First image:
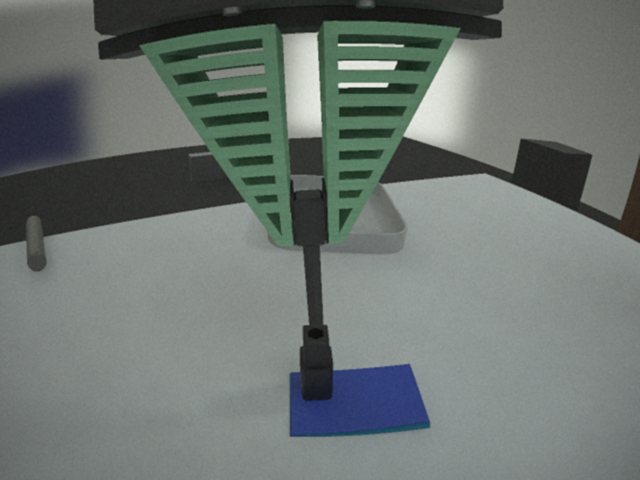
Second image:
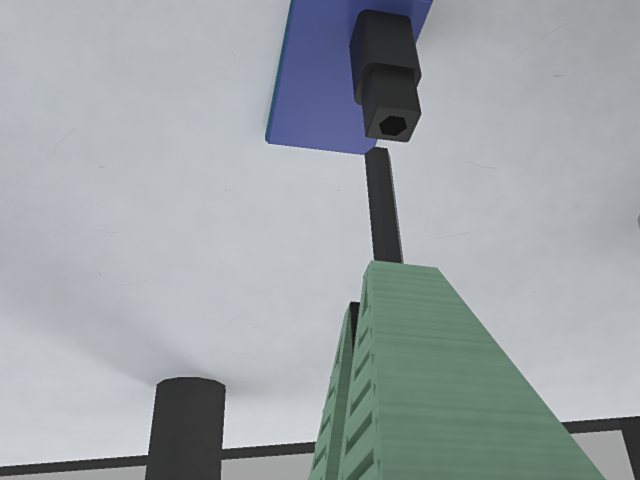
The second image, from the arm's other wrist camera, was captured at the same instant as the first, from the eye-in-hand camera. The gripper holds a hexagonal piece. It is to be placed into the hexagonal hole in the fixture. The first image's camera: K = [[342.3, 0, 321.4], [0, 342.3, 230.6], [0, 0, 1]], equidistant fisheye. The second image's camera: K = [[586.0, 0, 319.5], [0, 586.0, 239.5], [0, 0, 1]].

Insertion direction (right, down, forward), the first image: [0.00, 0.90, 0.44]

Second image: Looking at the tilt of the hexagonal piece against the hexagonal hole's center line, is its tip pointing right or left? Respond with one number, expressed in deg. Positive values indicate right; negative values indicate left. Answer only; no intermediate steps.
0.4

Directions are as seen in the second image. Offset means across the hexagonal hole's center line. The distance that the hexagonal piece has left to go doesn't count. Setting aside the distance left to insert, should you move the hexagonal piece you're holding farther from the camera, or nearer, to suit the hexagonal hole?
Farther

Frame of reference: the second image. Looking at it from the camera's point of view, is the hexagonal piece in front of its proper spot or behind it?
front
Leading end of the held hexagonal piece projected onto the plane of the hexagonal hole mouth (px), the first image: [316, 341]
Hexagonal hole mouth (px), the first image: [315, 333]
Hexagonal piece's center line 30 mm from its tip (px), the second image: [387, 249]

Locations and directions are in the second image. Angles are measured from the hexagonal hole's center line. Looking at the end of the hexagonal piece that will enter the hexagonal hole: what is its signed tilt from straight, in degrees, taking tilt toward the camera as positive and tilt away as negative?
-2.5°
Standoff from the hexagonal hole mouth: 12 mm
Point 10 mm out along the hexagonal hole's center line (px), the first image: [315, 316]
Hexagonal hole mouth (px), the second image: [393, 126]
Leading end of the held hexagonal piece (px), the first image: [316, 322]
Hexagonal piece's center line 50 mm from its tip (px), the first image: [309, 211]
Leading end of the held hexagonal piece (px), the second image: [377, 155]
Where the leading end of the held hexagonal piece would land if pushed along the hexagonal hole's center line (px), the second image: [373, 123]
